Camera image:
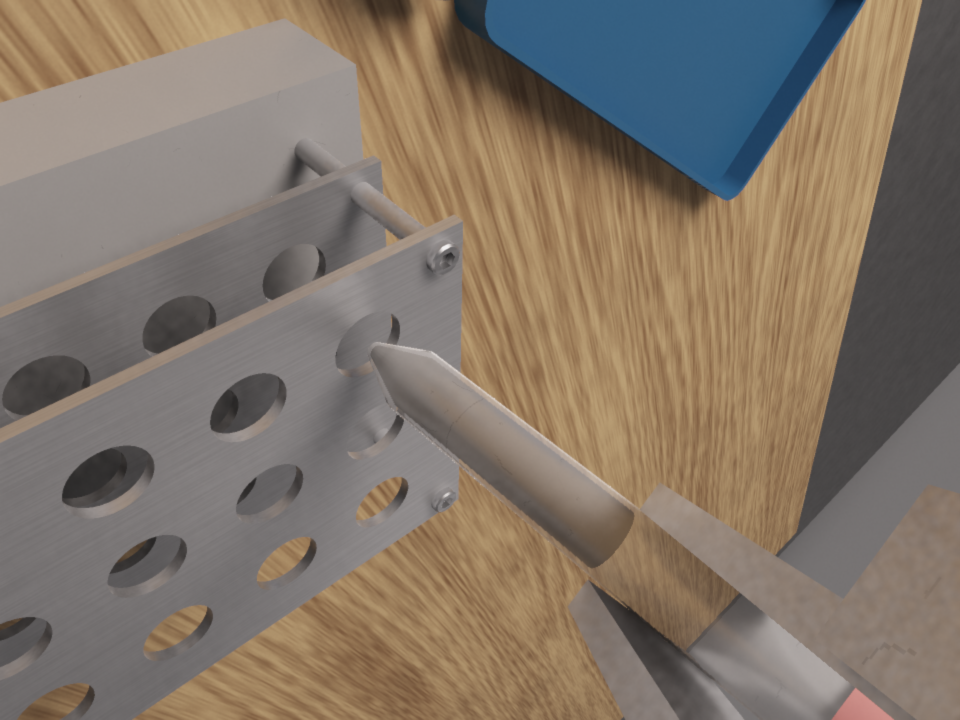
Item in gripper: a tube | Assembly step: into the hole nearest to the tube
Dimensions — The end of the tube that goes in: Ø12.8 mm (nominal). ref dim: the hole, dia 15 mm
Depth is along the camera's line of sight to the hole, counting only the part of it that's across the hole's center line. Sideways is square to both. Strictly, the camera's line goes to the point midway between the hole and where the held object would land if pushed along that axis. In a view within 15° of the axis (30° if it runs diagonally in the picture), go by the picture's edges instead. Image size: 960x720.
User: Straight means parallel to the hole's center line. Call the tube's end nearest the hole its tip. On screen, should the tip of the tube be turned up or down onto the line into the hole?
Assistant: up
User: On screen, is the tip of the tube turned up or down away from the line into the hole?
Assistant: down
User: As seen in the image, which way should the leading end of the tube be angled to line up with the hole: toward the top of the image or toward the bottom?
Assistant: top
